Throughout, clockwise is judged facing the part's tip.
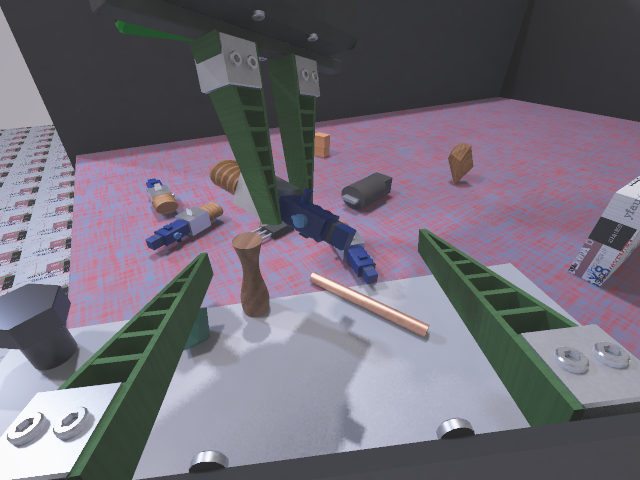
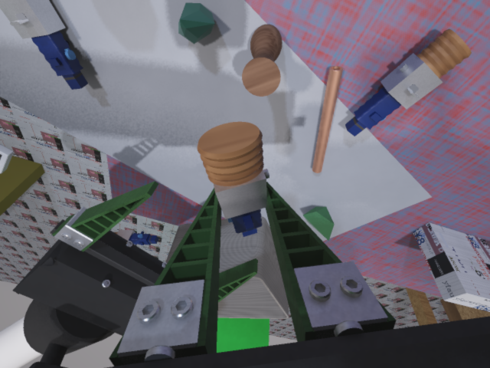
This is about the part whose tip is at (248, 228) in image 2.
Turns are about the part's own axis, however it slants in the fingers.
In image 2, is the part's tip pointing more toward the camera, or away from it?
Away

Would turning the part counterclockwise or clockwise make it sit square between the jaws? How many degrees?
Counterclockwise, 10 degrees

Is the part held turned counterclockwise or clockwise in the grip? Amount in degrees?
Clockwise, 10 degrees
